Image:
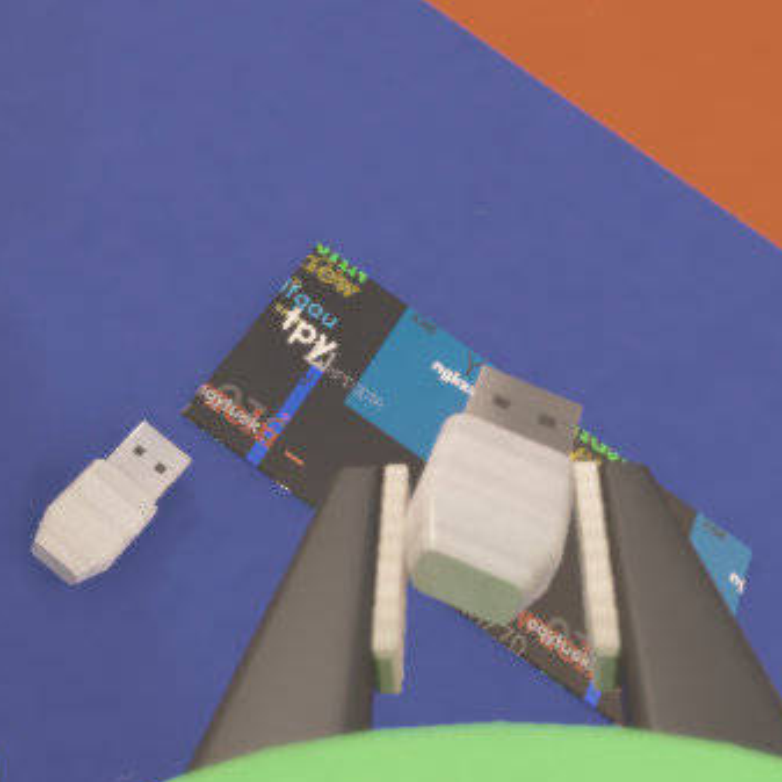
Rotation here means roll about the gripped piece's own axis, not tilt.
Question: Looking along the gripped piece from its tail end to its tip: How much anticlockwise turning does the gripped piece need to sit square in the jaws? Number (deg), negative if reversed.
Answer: +20.1

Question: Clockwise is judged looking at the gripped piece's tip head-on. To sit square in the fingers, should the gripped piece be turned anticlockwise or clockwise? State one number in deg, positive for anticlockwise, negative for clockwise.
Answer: -20.1
